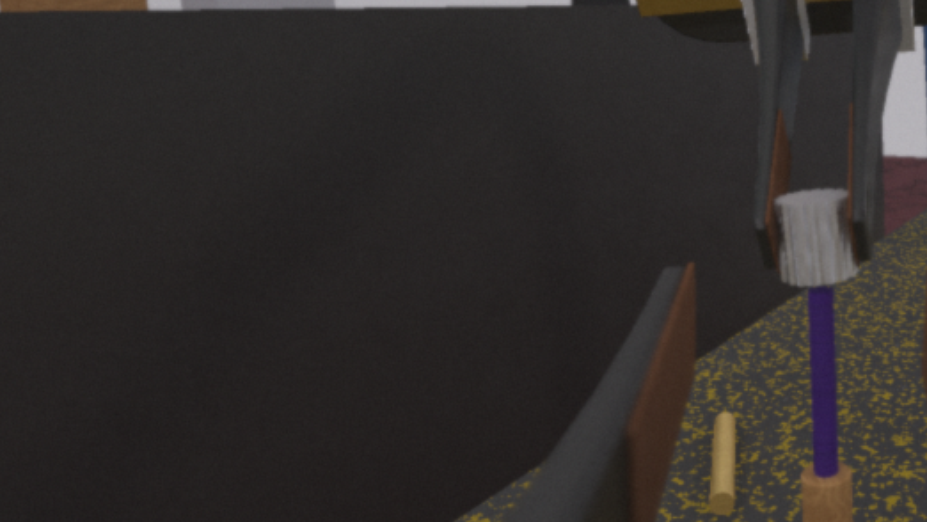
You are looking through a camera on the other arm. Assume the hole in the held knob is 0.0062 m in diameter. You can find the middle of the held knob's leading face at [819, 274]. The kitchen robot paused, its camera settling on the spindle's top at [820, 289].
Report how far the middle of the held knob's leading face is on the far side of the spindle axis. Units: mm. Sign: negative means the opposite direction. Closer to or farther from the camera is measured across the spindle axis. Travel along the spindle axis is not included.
0.0
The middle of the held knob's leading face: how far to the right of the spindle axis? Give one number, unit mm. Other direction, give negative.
0.0
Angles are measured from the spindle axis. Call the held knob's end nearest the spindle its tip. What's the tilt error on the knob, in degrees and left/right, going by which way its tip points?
4° right
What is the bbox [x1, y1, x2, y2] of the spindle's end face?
[807, 285, 833, 294]
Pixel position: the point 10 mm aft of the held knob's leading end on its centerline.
[815, 232]
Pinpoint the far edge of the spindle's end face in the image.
[820, 286]
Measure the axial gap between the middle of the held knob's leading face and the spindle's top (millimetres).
3.6
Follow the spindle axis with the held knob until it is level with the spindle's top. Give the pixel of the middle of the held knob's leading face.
[820, 289]
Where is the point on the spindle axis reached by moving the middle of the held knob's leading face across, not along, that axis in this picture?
[820, 274]
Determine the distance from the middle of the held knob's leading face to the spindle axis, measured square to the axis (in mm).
0.1
